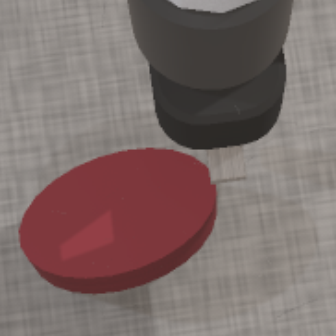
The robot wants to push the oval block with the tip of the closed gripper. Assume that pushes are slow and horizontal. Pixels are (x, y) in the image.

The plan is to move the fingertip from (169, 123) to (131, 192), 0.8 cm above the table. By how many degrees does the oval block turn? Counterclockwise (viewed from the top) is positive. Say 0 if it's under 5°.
0
